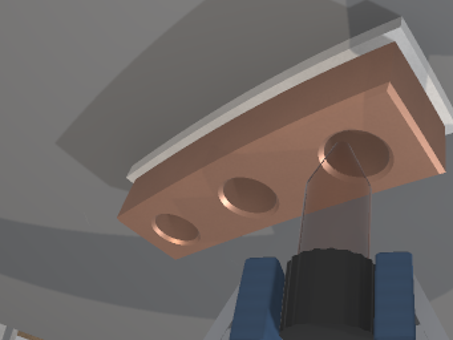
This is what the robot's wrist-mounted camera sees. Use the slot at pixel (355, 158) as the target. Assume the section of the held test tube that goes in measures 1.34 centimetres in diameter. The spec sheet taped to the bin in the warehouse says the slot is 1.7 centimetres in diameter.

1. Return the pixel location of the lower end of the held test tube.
(342, 146)
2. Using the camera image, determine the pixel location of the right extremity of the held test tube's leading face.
(350, 147)
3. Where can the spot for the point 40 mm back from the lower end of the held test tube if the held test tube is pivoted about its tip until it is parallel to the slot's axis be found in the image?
(310, 316)
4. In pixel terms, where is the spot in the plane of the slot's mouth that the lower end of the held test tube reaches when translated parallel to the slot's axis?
(348, 116)
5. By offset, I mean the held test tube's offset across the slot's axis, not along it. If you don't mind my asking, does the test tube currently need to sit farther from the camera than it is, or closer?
farther
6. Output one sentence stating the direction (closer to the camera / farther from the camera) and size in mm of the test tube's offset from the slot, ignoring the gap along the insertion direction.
The test tube is 13 mm closer to the camera.
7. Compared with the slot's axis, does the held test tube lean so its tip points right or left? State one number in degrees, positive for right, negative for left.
-5
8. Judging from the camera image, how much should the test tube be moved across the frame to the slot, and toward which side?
4 mm toward the right
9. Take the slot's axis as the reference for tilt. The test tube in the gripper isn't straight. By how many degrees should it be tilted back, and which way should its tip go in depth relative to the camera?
3°, tip away from the camera
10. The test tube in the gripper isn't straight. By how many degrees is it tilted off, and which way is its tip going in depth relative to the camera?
3°, tip toward the camera
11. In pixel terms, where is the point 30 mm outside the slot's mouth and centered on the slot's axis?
(339, 257)
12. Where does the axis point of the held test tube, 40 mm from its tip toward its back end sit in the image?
(329, 323)
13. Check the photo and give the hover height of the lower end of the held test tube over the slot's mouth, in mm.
10 mm
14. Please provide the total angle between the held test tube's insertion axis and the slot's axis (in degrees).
6°
